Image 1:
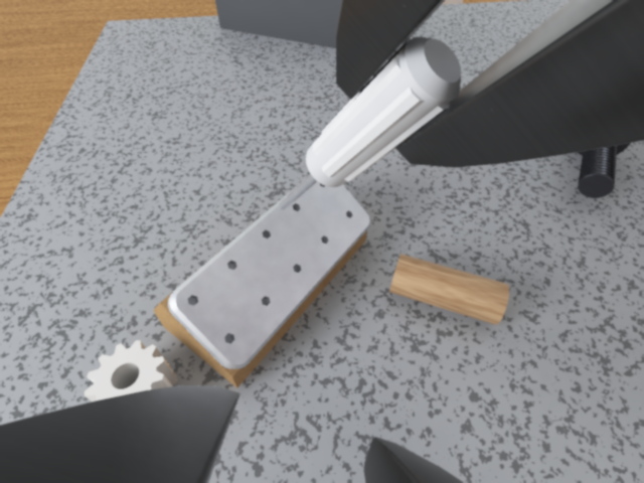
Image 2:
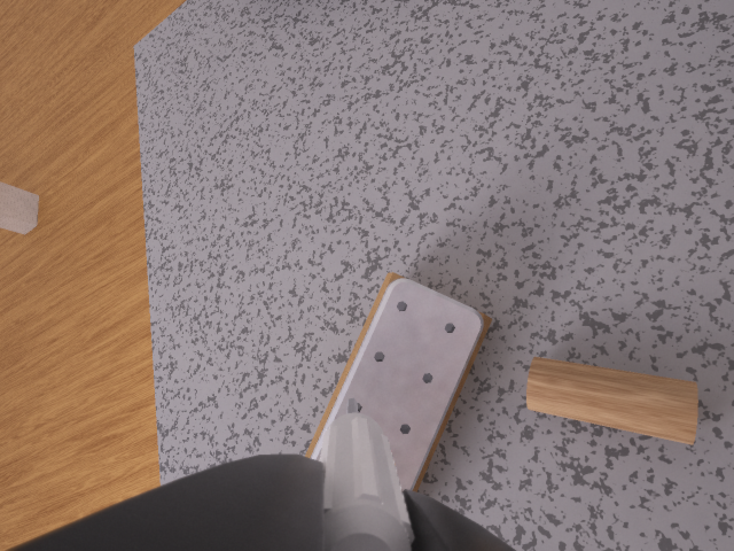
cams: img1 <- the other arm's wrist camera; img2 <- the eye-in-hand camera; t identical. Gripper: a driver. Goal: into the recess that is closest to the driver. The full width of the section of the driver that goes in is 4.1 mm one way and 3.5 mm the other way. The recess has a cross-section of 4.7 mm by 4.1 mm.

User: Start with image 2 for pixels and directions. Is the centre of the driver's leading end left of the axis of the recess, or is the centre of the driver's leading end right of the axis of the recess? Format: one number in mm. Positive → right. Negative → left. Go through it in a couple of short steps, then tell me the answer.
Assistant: Tip at (351, 402), recess at (356, 407)
Gap along the axis ≈ 19.4 mm
Pushed straight in, it lands at (351, 390)
Its miss has a component of 5.2 px left
Scale that way ≈ 2.38 px/mm
Offset = 5.2 / 2.38 = 2.2 mm
Answer: -2.2
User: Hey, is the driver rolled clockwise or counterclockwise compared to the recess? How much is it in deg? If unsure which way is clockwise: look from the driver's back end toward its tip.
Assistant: Can't tell exactly from this view: probably between 4° clockwise and 24° counterclockwise. A closer look or another angle would help.
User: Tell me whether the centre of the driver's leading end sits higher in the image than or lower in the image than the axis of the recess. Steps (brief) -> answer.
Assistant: Tip at (351, 402), recess at (356, 407)
Gap along the axis ≈ 19.4 mm
Pushed straight in, it lands at (351, 390)
Its miss has a component of 17.6 px up in the image
Scale that way ≈ 2.4 px/mm
Offset = 17.6 / 2.4 = 7.3 mm
Answer: higher
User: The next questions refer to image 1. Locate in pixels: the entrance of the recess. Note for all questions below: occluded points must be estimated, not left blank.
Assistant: (266, 234)
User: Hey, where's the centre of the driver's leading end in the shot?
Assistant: (282, 206)
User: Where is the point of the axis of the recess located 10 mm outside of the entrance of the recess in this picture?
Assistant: (273, 228)
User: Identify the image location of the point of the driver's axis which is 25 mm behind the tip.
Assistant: (306, 184)
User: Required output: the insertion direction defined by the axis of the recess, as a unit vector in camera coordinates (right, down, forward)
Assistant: [-0.47, 0.27, 0.84]
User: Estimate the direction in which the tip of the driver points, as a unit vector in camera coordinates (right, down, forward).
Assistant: [-0.47, 0.27, 0.84]
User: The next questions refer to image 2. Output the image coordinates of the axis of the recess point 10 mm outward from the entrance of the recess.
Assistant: (357, 414)
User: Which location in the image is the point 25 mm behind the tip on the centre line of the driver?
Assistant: (352, 424)
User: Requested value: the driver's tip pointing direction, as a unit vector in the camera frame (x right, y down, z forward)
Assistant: [-0.07, 0.02, 1.00]
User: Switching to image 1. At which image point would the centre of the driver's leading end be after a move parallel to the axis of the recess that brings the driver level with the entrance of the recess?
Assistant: (267, 219)
